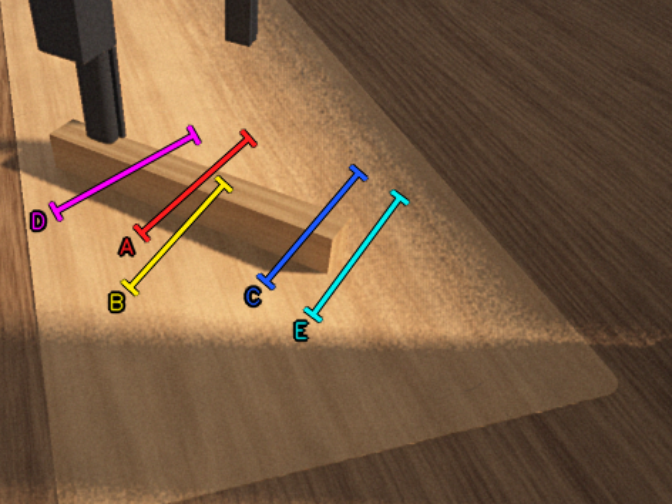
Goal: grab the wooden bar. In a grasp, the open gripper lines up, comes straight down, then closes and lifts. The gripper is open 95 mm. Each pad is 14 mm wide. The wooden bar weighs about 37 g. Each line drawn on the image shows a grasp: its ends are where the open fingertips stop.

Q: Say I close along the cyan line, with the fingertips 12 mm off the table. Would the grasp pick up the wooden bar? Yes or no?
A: No
